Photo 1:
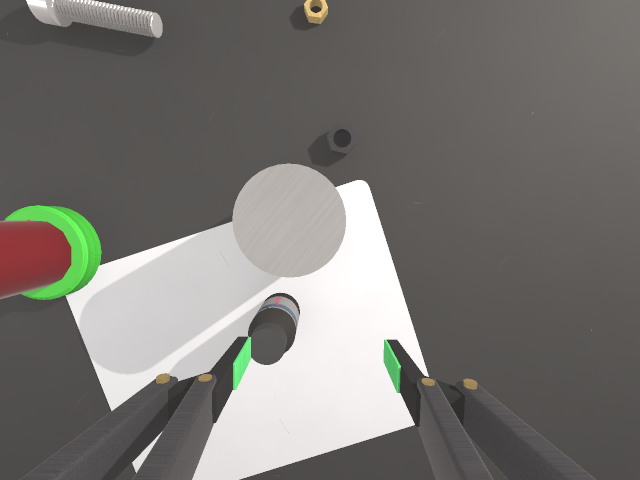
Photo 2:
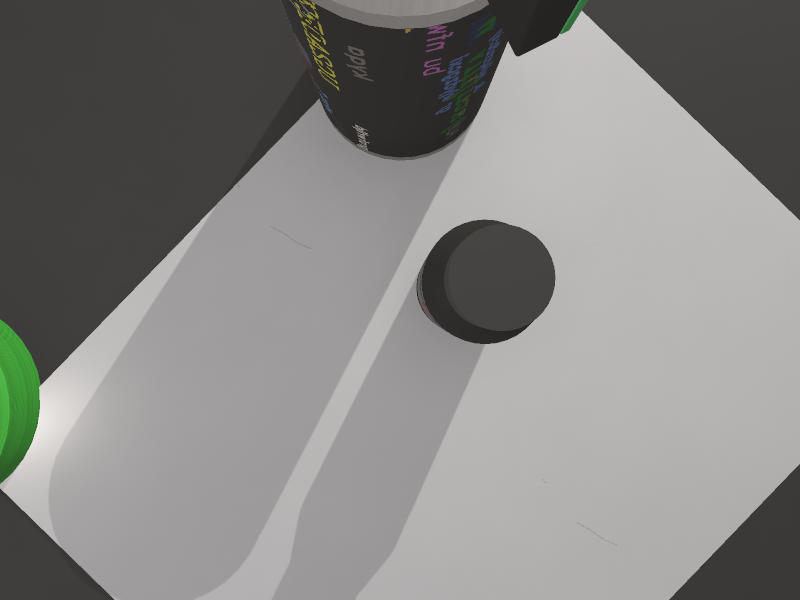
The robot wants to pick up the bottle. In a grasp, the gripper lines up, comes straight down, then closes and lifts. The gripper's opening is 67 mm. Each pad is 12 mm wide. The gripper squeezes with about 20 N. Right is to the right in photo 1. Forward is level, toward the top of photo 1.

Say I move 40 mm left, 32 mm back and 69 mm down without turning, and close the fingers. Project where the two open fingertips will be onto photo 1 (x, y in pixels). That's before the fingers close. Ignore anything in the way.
(217, 351) and (309, 352)

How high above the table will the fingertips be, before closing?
92 mm

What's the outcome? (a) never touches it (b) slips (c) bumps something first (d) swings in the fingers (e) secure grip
a
